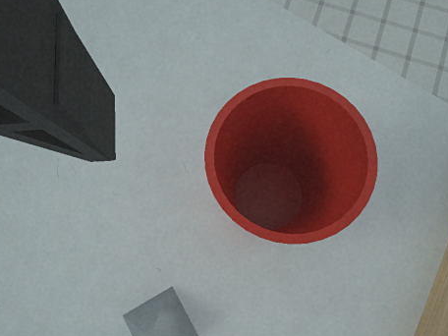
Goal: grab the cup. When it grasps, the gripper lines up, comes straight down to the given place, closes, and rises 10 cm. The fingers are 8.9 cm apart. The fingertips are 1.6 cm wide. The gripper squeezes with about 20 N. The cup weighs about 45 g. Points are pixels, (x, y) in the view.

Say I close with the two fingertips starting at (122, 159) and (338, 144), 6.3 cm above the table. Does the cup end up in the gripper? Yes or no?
No
